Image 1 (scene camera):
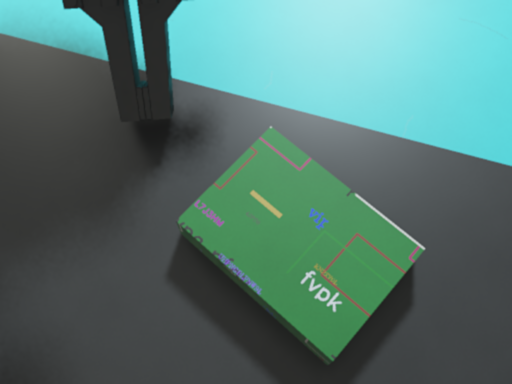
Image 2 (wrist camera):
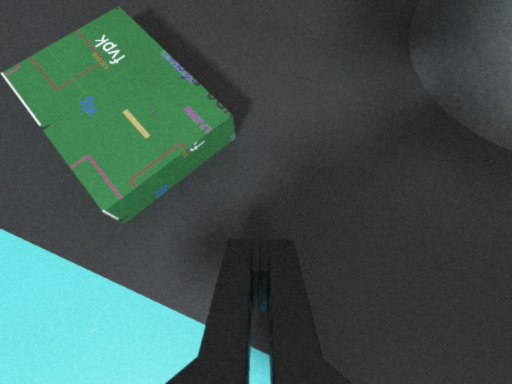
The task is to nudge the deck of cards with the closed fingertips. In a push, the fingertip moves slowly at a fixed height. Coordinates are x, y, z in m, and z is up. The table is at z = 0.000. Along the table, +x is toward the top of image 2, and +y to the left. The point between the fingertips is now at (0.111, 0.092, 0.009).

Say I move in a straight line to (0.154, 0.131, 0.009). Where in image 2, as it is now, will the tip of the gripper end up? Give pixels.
(160, 150)

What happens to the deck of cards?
It slides along with almost no turn.

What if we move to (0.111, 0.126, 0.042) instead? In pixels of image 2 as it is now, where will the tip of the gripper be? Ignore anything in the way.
(113, 242)

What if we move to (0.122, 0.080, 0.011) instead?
(292, 227)

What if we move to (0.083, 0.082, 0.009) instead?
(291, 352)
